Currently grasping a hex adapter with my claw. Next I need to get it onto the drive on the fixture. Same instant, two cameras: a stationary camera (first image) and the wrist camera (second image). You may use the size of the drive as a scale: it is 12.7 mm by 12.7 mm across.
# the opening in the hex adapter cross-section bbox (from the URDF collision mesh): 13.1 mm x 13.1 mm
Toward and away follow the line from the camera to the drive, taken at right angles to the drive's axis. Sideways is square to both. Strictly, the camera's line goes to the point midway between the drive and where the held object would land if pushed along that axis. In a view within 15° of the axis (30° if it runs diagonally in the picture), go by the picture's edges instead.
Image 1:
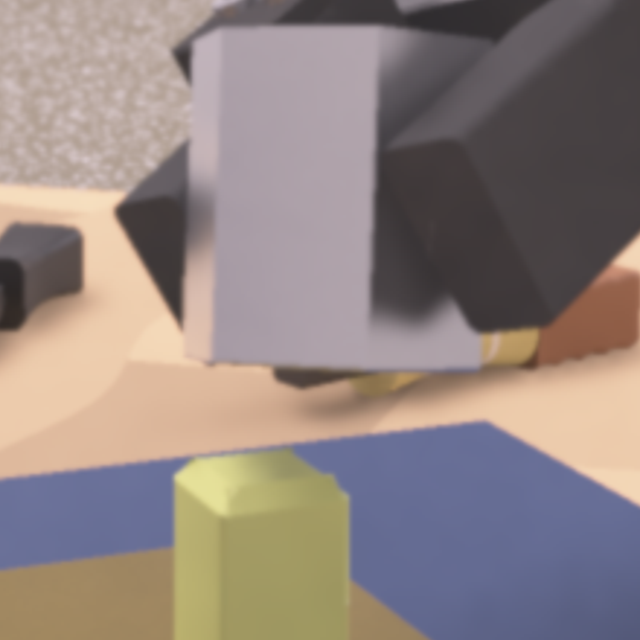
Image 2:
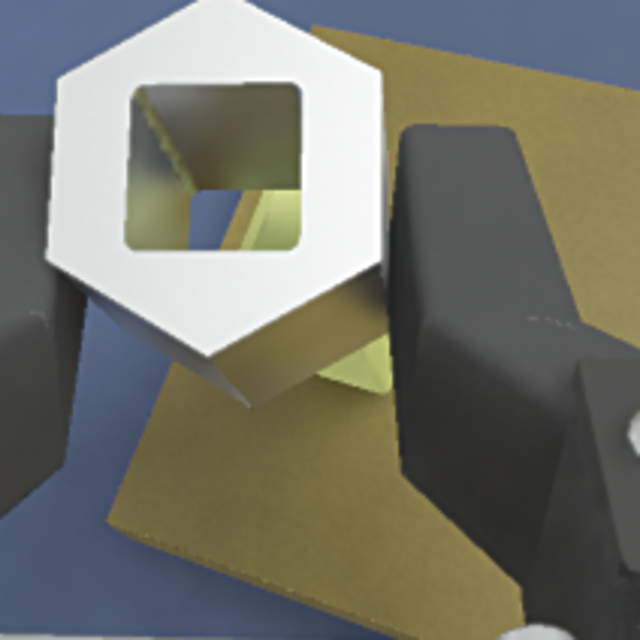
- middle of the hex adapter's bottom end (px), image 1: [328, 364]
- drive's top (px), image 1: [260, 466]
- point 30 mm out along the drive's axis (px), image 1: [261, 141]
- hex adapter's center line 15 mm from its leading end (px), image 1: [333, 200]
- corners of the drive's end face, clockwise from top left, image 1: [186, 457], [290, 444], [337, 476], [229, 490]
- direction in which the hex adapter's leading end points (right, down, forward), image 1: [-0.03, 1.00, 0.03]
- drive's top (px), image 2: [301, 232]
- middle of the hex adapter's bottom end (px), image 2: [257, 257]
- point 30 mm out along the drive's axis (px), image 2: [221, 83]
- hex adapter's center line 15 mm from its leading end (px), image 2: [237, 216]
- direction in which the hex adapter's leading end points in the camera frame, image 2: [0.14, 0.25, 0.96]
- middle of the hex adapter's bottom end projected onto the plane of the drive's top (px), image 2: [279, 293]
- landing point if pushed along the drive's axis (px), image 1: [327, 457]
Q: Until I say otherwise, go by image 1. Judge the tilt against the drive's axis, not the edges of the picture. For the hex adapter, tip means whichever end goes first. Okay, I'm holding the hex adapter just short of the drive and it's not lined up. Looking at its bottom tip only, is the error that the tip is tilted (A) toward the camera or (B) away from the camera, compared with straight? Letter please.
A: A
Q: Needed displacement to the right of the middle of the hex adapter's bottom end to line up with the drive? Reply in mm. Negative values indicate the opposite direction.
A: -6.1
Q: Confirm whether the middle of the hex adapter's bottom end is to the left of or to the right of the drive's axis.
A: right
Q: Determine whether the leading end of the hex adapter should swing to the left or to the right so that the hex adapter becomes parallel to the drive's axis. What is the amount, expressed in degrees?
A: 2 degrees right
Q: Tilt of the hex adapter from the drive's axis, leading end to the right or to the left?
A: left
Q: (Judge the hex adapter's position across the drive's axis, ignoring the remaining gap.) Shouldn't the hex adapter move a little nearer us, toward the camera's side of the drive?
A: Yes
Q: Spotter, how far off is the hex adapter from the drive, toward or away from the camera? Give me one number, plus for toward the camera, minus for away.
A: -3.0 mm
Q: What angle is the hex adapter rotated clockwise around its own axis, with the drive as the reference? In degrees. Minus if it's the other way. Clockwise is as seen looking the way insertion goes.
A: -19
